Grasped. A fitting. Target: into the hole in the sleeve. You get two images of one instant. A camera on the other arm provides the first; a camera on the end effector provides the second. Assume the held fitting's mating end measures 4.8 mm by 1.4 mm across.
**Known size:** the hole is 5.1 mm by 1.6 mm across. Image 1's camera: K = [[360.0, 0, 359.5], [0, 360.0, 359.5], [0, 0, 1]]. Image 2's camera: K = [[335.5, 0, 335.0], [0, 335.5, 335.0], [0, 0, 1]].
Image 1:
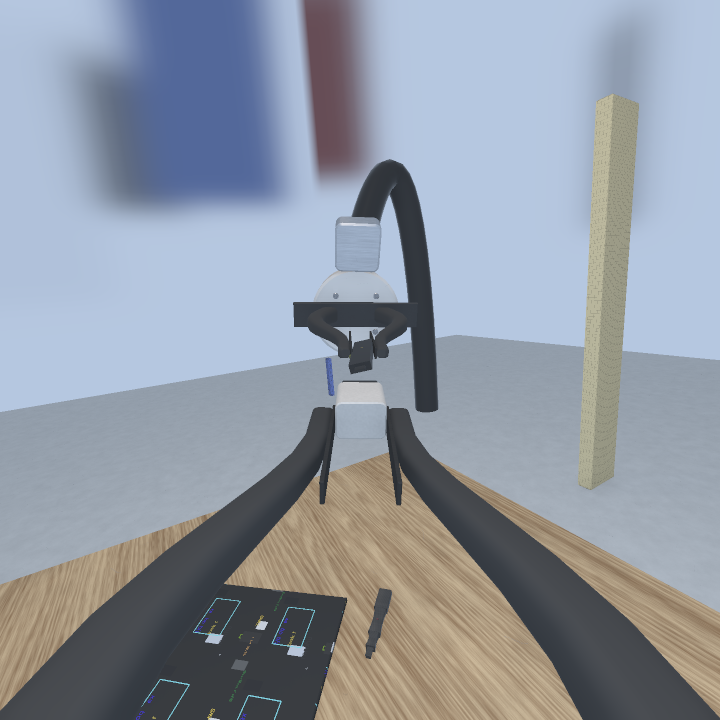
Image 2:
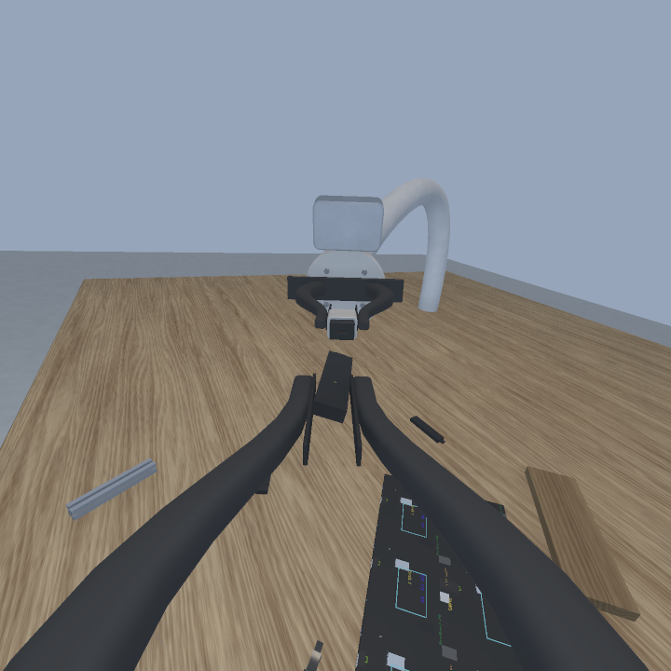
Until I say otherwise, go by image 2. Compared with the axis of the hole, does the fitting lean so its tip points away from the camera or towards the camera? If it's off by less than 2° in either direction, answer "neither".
neither
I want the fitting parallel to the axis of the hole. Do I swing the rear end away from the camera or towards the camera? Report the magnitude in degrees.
0°
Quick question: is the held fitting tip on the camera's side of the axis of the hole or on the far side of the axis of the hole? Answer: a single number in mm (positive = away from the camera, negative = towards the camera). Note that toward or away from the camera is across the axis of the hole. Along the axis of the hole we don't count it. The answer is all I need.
2
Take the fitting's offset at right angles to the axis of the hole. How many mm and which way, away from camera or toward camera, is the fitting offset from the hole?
2 mm away from the camera.
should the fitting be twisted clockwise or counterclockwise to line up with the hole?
counterclockwise
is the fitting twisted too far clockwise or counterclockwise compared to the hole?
clockwise
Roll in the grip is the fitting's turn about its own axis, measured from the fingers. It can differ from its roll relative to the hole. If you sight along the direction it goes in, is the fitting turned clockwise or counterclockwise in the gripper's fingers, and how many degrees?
Clockwise, 15 degrees
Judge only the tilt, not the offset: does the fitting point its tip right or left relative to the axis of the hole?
right
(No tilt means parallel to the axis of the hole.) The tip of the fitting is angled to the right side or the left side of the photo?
It is angled to the right side.
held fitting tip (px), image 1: (359, 370)
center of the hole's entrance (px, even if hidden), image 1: (359, 392)
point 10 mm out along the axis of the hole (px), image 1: (359, 382)
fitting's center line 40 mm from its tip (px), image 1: (363, 347)
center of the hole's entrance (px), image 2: (342, 331)
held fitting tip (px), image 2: (340, 354)
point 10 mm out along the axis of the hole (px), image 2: (341, 337)
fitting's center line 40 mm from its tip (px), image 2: (331, 398)
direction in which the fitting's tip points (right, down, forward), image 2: [0.09, -0.30, 0.95]
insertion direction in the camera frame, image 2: [0.02, -0.30, 0.95]
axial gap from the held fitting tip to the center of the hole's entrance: 30 mm
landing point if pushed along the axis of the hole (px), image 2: (340, 334)
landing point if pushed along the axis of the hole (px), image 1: (361, 396)
